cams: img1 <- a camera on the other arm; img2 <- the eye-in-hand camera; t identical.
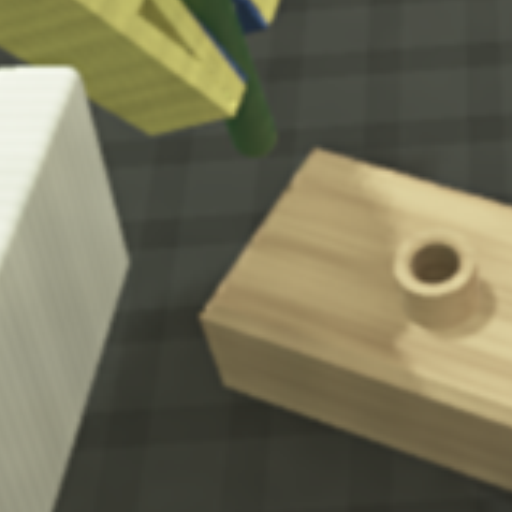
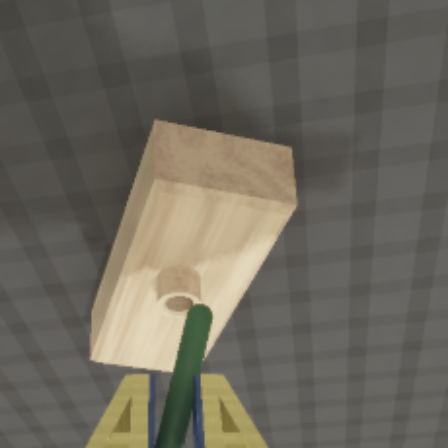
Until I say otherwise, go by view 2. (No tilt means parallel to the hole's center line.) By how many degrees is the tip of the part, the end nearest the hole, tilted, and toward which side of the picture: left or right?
13° to the right

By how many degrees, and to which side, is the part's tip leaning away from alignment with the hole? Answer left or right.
13 degrees, right

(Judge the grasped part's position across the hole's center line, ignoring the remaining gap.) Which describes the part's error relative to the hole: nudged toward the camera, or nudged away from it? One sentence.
It's nudged toward the camera.

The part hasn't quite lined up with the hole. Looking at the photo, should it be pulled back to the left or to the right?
It should be pulled back to the left.

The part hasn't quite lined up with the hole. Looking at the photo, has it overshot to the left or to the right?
It has overshot to the right.

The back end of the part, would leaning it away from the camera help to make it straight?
No

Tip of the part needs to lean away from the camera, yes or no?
Yes

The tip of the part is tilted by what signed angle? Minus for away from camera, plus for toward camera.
+3°
